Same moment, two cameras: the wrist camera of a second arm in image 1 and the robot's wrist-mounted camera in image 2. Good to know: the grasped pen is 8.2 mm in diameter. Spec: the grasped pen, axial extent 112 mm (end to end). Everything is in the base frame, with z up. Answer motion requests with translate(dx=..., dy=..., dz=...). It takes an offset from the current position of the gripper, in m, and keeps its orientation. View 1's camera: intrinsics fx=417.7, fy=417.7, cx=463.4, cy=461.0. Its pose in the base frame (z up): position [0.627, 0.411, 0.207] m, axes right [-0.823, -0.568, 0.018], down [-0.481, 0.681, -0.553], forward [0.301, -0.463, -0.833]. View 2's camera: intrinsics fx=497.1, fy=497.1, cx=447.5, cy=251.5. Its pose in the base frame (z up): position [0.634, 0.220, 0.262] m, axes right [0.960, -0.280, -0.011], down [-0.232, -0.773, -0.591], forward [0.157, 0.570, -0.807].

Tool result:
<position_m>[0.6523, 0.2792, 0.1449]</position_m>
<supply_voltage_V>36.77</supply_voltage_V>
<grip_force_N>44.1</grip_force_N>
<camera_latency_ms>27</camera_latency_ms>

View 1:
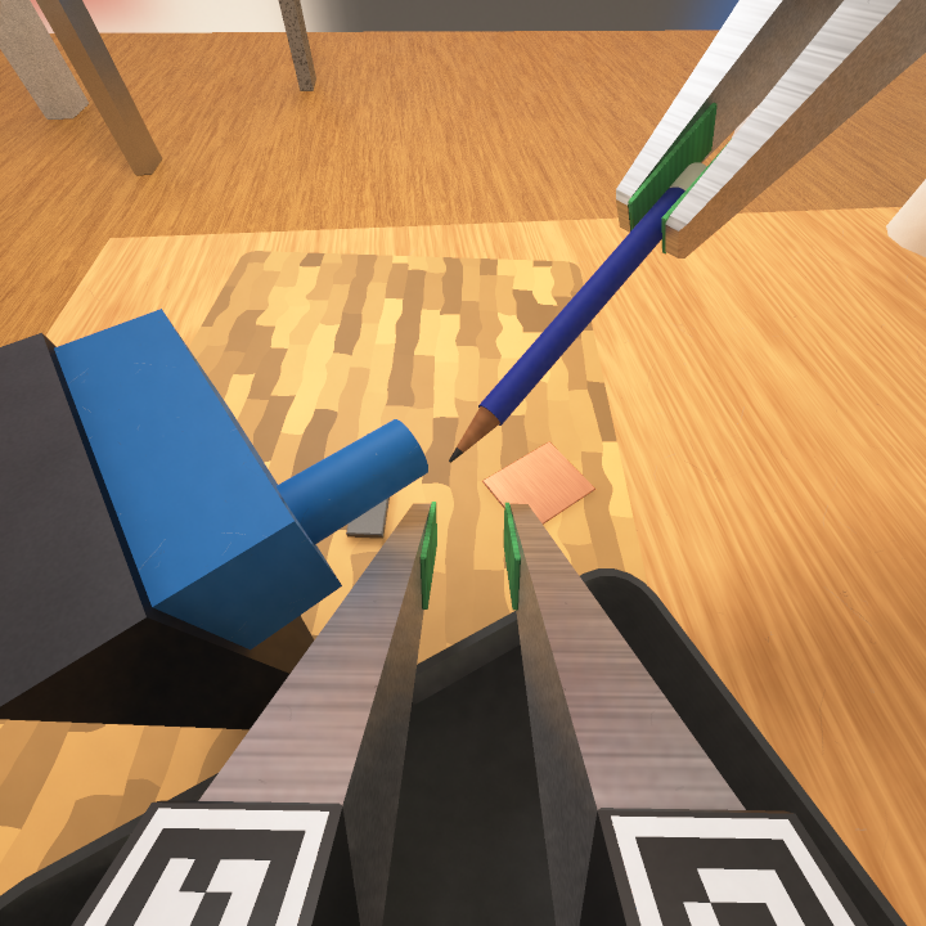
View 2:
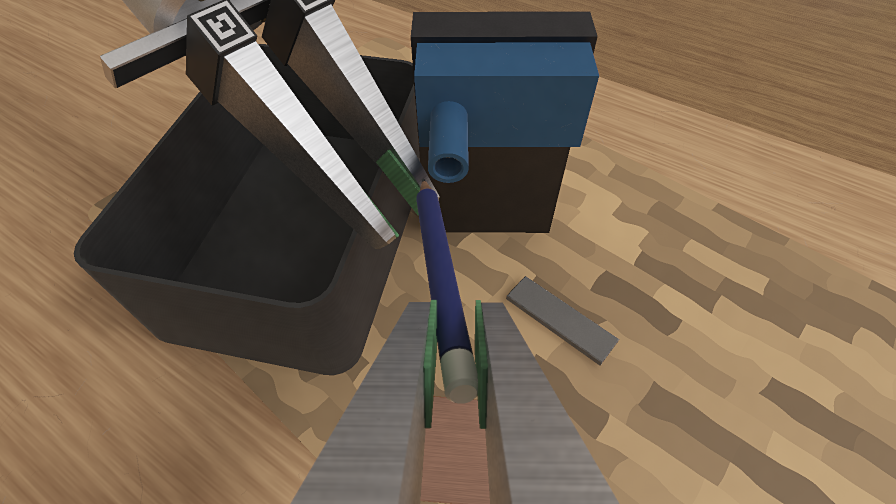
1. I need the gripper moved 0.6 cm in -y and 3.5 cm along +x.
translate(dx=0.0350, dy=-0.0060, dz=0.0000)

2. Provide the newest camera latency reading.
27 ms
